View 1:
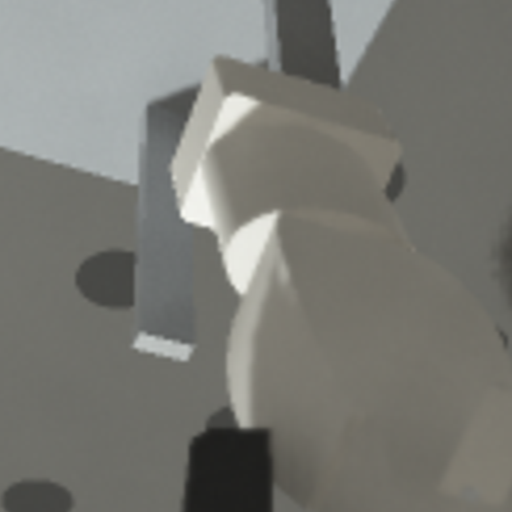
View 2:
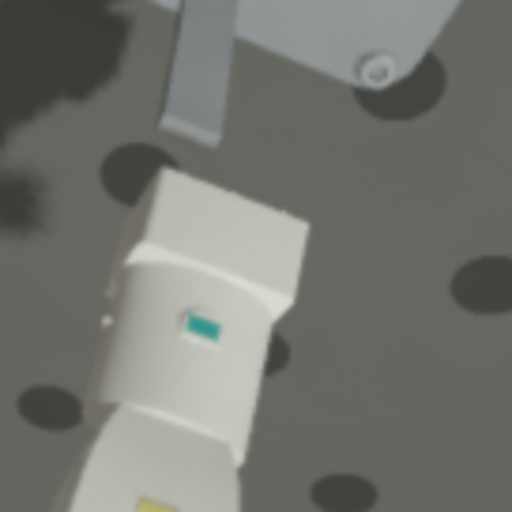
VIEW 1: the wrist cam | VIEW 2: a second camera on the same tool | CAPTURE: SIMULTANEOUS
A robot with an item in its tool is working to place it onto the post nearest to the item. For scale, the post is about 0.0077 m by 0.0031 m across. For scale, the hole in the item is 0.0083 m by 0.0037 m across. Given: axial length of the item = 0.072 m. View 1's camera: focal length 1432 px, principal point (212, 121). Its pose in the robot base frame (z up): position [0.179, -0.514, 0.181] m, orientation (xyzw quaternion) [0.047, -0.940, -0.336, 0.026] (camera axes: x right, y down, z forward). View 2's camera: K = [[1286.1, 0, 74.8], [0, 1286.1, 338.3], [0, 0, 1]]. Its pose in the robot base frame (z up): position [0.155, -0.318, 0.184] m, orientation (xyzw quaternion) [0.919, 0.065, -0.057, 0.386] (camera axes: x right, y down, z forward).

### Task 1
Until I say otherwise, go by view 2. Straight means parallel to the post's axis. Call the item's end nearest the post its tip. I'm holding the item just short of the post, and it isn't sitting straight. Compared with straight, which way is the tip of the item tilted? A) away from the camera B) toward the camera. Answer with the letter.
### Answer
B
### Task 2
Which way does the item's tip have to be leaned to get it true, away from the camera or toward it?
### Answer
Away
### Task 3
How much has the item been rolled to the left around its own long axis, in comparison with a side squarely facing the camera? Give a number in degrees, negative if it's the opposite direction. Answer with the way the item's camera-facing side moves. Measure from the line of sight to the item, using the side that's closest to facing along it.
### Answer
-14
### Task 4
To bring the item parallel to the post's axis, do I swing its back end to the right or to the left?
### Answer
Right
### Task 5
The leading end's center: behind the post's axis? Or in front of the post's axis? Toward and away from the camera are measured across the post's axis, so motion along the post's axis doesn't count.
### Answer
Behind
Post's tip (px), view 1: (306, 91)
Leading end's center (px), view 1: (273, 137)
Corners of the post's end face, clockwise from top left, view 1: (280, 71), (342, 90), (331, 110), (270, 91)
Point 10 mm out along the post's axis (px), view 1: (312, 147)
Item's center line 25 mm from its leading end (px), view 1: (318, 250)
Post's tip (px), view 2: (188, 134)
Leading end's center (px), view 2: (214, 222)
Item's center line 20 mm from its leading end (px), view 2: (179, 365)
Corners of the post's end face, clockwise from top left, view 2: (164, 113), (221, 136), (211, 154), (155, 132)
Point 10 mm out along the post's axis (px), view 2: (180, 183)
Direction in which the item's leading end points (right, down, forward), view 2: [0.25, -0.85, 0.46]
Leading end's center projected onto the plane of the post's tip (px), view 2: (222, 160)
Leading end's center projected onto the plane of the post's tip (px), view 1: (268, 66)
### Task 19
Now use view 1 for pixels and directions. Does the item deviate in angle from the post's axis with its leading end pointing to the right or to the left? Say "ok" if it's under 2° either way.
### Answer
Left
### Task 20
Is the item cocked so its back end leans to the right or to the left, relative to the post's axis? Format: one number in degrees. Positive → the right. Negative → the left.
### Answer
+8
